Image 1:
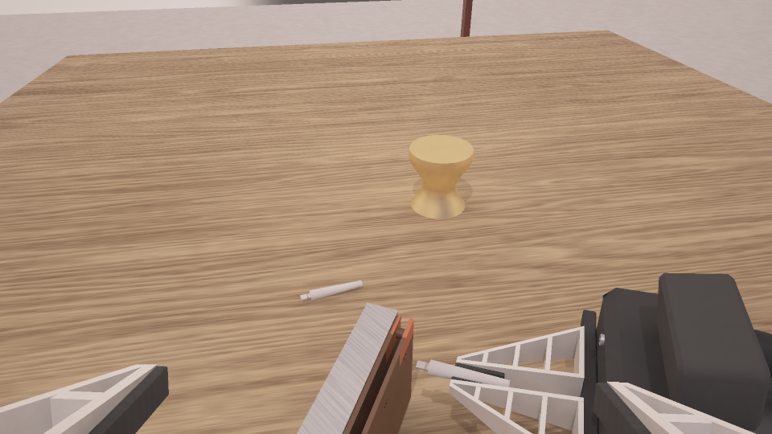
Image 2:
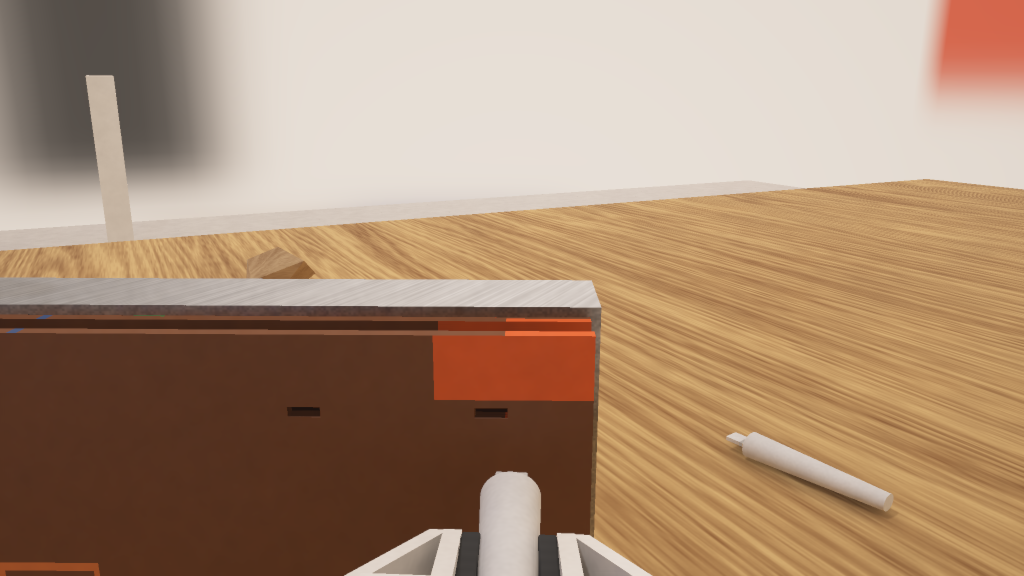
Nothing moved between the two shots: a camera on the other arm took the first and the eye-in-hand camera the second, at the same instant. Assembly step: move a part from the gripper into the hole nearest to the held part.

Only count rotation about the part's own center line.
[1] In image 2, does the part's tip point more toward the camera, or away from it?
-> away
